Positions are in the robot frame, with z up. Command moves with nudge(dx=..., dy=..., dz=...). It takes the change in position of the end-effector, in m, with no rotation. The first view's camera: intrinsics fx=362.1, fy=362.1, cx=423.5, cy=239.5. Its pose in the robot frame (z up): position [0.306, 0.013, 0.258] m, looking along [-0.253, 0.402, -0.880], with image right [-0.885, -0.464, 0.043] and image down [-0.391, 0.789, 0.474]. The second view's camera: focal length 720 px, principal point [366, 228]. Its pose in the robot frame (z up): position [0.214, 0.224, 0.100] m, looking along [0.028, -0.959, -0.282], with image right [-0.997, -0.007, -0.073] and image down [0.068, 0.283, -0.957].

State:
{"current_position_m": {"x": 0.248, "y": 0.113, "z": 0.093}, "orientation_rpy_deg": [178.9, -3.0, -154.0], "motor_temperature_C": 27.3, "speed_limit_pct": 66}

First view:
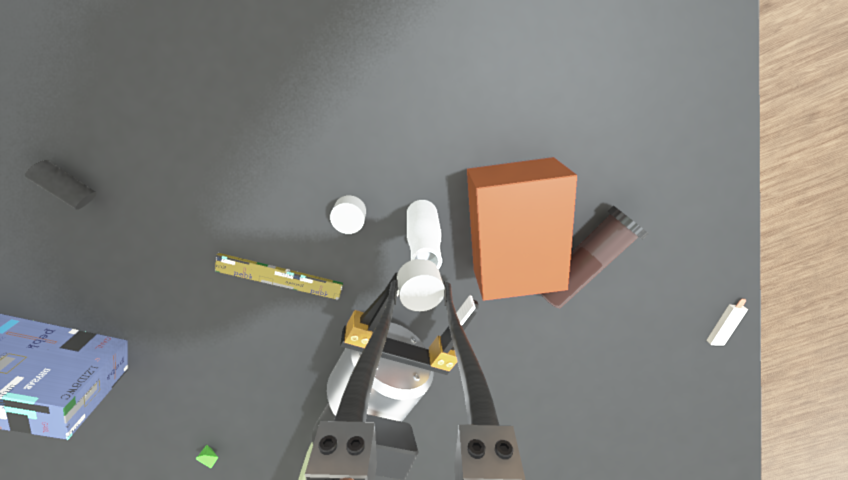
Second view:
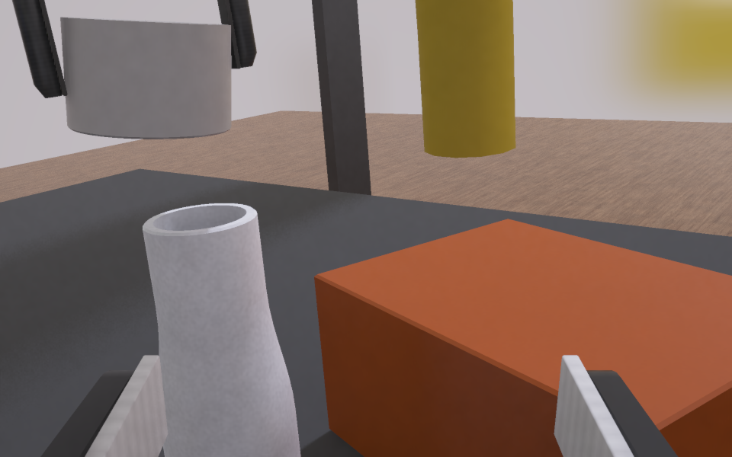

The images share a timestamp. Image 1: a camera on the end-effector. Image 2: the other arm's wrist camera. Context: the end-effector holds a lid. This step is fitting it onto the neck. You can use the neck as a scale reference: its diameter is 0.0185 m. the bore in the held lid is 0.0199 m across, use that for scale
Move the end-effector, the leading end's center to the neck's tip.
nudge(dx=-0.005, dy=-0.002, dz=-0.016)
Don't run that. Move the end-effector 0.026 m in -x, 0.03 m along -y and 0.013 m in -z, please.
nudge(dx=-0.026, dy=-0.030, dz=-0.013)
